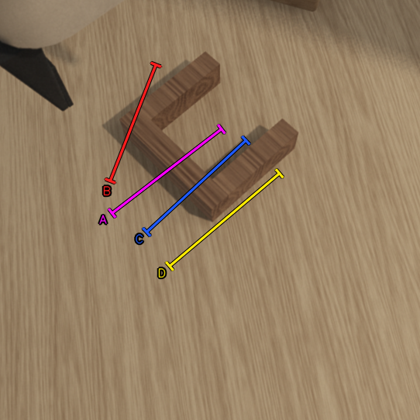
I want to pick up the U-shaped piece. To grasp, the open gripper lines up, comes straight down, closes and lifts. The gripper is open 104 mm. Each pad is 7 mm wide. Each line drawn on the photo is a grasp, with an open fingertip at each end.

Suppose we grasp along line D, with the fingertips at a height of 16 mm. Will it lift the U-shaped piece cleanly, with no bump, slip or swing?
No
